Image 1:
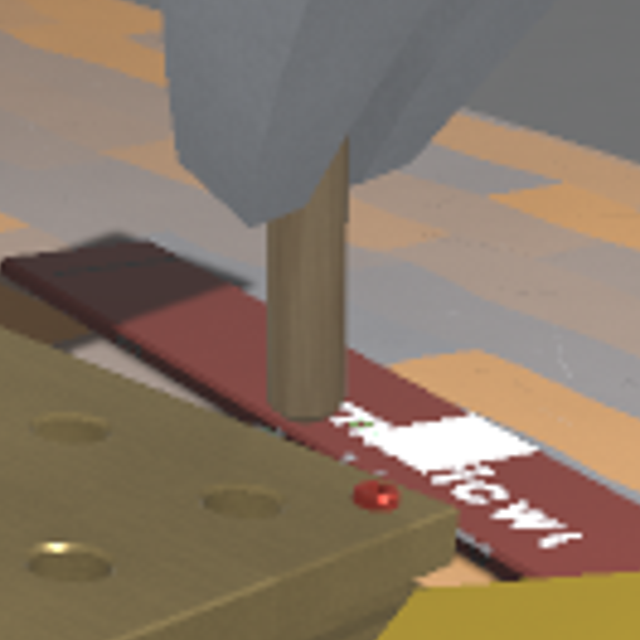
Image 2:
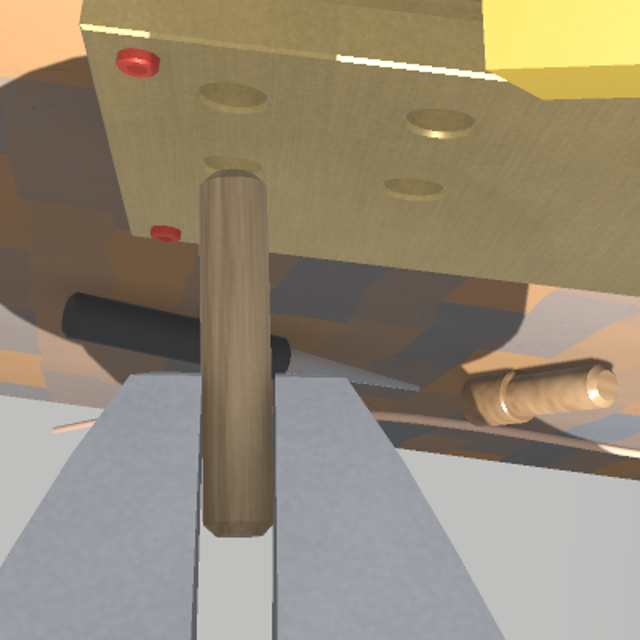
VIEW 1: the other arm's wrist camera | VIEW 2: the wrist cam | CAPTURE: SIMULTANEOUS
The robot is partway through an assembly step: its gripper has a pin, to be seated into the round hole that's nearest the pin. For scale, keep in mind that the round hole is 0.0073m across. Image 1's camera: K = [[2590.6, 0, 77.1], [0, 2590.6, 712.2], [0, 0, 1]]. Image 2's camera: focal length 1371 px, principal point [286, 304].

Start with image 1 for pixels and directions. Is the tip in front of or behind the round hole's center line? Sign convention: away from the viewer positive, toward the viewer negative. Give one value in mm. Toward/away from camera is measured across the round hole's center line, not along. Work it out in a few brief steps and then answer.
Image 1: tip at [306, 411], round hole at [243, 500]
Image 2: tip at [232, 176], round hole at [232, 98]
Let g be the gap along the axis, d the offset away from image 1's camera, and s the offset to the right in image 1
s ≈ 4.8 mm
In image 1 it looks 8.1 mm out along the axis: 0.92 g + 0.38 d = 8.1
In image 2 it looks 1.0 mm across the axis (right is positive): -0.74 d - 0.67 s = 1.0
Solving: g = 11.2 mm, d = -5.7 mm
Answer: -5.7

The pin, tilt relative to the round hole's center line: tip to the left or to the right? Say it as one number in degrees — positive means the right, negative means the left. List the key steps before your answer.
Tip at [306, 411]
10 mm back along its center line: [306, 305]
If it were straight, that would be at [317, 301]
The difference has a component of 10.8 px to the left
At about 11.84 px/mm, that's 10.8 / 11.84 = 0.9 mm
Its rear end leans asin(0.9 / 10) = 5° that way, so its tip points to the right
Answer: 5

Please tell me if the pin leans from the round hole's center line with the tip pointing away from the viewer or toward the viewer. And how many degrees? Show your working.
If it were straight, the pin would be seen about 70° from end-on
It's seen about 64° from end-on
Its rear end leans 70 - 64 = 6° toward the viewer, so its tip points away from the viewer
Answer: Away, 6°
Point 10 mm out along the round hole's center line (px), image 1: [252, 396]
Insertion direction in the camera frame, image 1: [-0.06, 0.89, 0.46]
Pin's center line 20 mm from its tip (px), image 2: [236, 375]
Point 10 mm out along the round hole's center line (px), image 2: [220, 187]
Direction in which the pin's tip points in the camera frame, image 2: [-0.03, -0.97, 0.23]
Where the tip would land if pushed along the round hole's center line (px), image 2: [246, 72]
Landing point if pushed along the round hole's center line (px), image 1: [293, 529]
